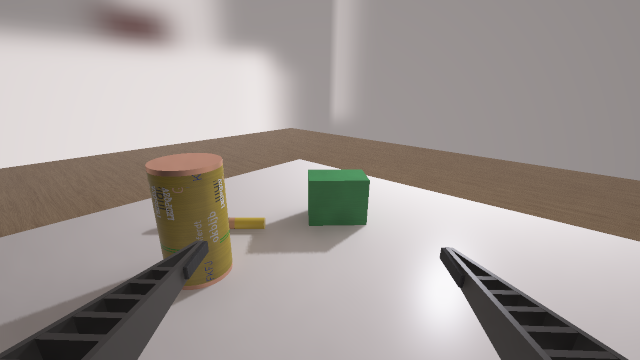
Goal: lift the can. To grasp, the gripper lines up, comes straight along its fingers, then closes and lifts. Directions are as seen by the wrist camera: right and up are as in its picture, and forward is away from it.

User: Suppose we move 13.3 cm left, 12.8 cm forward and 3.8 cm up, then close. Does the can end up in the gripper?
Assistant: Yes

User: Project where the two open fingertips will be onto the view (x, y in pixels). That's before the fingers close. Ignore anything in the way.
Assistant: [121, 173] and [238, 176]

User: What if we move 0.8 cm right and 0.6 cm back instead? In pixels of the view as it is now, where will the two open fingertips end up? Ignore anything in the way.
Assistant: [221, 249] and [464, 256]

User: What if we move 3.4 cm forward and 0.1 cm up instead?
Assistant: [231, 230] and [415, 235]

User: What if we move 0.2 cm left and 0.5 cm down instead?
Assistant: [205, 256] and [436, 263]

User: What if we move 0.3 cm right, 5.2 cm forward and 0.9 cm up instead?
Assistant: [244, 214] and [410, 218]

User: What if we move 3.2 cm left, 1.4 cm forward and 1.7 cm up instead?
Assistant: [159, 206] and [367, 212]

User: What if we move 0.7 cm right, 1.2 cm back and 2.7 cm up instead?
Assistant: [214, 189] and [469, 195]

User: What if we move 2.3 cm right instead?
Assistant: [256, 246] and [488, 252]

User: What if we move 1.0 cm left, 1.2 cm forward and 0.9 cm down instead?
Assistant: [198, 258] and [410, 264]
